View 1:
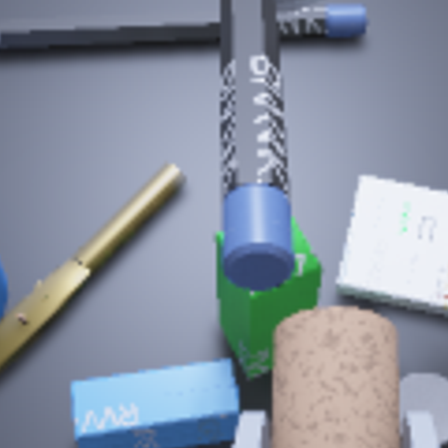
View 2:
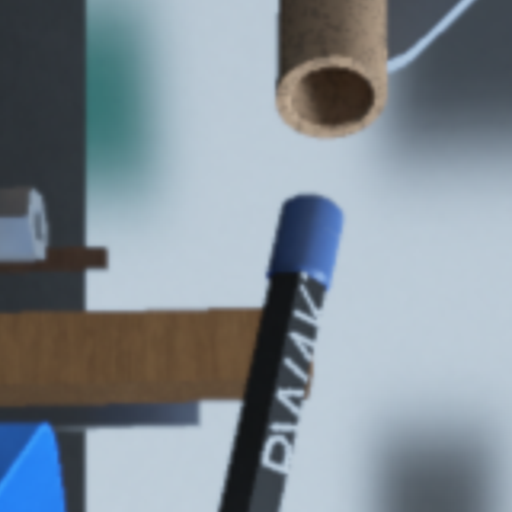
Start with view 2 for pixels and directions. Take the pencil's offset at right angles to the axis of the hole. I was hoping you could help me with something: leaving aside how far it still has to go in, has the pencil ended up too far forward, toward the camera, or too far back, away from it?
back

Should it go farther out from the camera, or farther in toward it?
Farther in toward the camera, 11.1 mm.

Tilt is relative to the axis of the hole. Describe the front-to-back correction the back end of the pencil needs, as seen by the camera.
Leaning toward the camera

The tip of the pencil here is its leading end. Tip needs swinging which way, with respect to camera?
Away from the camera.

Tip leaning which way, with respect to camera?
Toward the camera.

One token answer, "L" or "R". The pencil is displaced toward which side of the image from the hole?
L

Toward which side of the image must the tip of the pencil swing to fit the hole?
Left
